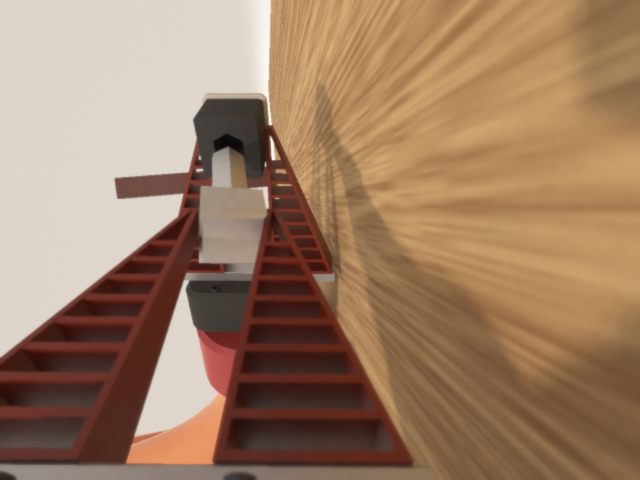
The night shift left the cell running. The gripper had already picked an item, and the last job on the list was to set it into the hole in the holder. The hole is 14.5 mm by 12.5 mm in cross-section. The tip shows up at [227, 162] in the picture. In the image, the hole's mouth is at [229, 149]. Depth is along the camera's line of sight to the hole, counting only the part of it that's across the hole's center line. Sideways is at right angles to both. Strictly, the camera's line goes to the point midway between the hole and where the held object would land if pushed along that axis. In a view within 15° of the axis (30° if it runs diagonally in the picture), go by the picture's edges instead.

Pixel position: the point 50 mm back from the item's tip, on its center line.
[232, 236]

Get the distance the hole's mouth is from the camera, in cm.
17.5 cm

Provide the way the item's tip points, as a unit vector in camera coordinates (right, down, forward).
[-0.21, -0.60, 0.77]

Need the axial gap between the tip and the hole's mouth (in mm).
11 mm

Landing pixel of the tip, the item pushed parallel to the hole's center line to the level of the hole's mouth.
[232, 149]

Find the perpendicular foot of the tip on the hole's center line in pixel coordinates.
[223, 162]

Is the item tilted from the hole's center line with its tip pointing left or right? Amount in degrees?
left, 10°

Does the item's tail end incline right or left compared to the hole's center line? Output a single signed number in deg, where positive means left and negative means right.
-10

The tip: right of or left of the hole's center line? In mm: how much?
right, 1 mm

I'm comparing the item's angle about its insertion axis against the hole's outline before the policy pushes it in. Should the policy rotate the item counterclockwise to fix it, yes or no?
Yes.

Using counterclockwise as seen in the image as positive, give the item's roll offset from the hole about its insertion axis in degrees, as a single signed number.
-11

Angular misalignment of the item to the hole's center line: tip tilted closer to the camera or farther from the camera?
farther

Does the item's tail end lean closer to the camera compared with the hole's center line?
yes
